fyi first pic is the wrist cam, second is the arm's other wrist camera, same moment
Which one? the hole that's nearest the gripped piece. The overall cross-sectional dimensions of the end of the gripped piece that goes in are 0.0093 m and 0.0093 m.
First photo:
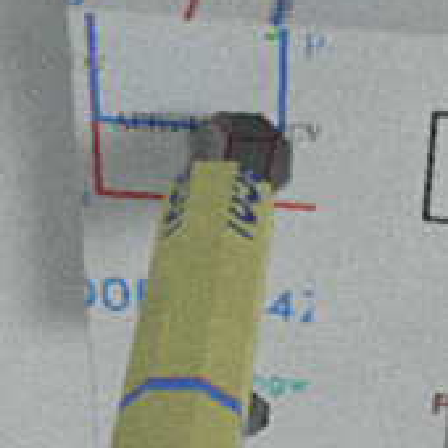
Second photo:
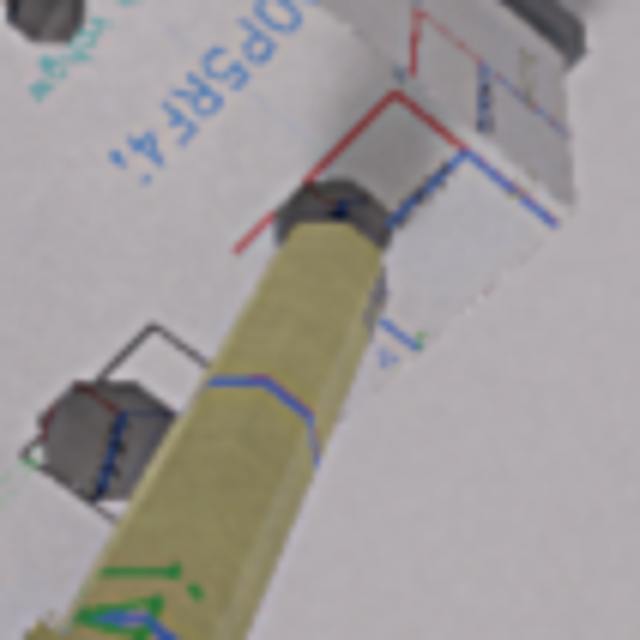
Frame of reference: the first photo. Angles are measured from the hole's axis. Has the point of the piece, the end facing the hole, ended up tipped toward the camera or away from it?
Toward the camera
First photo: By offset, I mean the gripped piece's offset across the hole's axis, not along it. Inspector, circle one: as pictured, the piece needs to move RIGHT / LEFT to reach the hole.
Right
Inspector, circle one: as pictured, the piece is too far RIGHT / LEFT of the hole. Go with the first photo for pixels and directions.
Left
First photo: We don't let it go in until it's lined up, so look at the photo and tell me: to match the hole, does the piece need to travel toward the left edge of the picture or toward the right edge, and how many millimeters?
Toward the right edge, 1 mm
